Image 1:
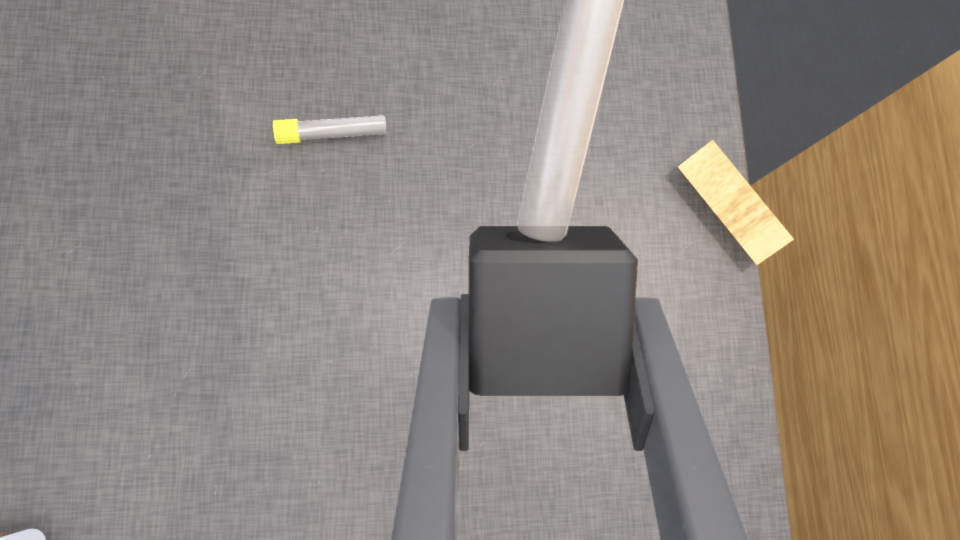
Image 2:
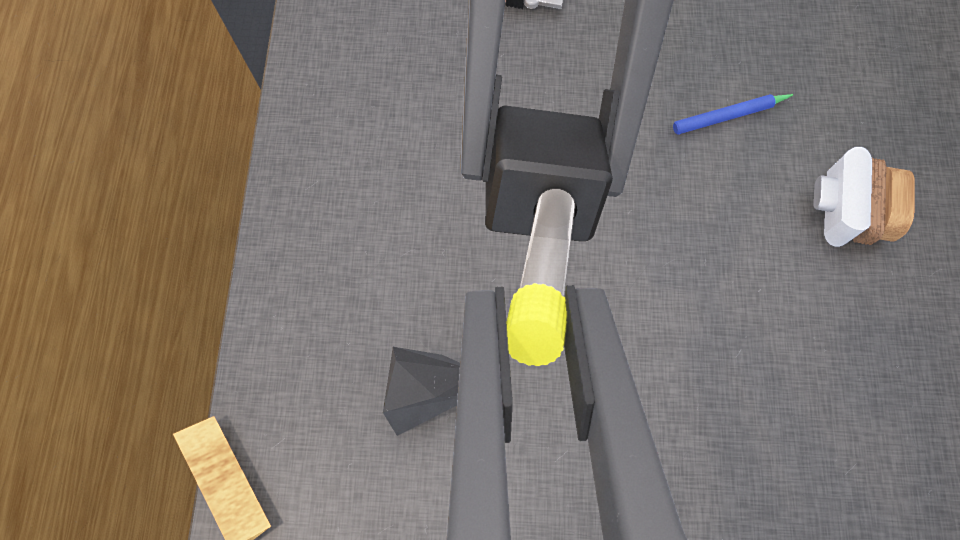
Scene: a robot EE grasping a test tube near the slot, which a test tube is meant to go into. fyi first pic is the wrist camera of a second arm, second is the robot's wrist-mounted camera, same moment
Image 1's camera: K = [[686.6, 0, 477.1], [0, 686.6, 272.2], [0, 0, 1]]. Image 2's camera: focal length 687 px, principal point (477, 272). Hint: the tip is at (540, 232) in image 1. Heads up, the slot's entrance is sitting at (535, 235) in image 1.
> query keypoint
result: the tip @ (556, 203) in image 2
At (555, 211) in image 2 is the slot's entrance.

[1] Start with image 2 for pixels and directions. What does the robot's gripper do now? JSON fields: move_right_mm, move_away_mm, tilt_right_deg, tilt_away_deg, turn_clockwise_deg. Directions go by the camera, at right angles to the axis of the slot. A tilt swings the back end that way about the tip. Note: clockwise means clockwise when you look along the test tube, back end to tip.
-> {"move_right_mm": -0.5, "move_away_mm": 4.2, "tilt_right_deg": 7, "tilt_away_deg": 10, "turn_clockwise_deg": 0}
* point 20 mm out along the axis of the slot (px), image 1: (537, 142)
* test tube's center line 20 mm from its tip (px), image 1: (562, 139)
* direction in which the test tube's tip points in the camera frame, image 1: [-0.18, 0.90, 0.40]
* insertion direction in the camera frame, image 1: [0.00, 0.96, 0.28]
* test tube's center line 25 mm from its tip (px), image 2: (548, 250)
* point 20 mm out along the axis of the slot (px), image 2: (560, 257)
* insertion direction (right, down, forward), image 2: [0.02, -0.70, 0.72]
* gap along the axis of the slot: 1.7 mm
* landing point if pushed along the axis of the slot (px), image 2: (555, 199)
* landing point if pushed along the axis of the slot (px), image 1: (540, 240)
